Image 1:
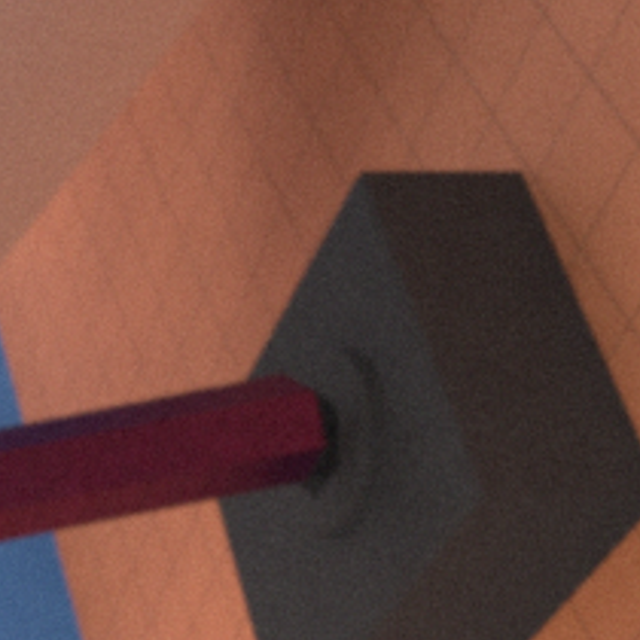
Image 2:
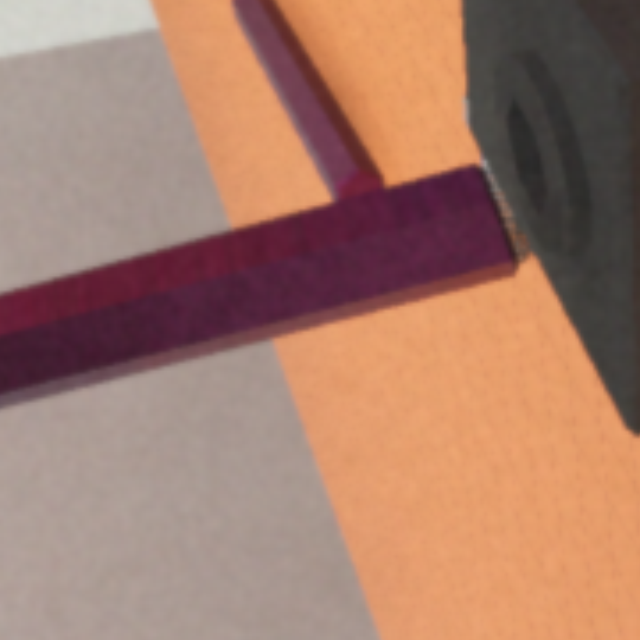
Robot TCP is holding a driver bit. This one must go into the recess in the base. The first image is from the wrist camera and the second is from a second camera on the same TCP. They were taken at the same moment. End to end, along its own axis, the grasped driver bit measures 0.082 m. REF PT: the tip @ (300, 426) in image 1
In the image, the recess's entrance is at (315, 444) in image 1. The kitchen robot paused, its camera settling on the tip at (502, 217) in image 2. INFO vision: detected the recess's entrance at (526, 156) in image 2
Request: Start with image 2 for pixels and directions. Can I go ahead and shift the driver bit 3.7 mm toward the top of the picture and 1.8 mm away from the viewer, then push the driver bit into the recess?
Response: Not yet. Tilt the driver bit's back end 5 degrees toward the top of the picture and 10 degrees toward the viewer, pivoting on its tip. Then make that move, and guide it straight in.

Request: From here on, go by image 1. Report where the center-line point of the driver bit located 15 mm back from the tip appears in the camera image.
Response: (103, 464)

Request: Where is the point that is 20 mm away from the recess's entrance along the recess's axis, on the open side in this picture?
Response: (51, 444)

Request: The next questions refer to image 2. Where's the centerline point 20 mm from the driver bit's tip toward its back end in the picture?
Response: (217, 293)

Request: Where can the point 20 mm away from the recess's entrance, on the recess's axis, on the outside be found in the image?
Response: (238, 207)

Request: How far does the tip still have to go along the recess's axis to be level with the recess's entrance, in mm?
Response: 3.0 mm

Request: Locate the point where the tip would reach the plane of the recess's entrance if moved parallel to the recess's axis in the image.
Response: (547, 209)

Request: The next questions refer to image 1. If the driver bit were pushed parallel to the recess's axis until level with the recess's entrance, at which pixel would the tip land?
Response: (342, 425)

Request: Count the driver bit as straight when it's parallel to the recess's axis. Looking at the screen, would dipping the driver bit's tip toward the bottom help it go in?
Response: Yes

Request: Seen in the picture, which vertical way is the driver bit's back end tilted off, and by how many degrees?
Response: Down, 11°
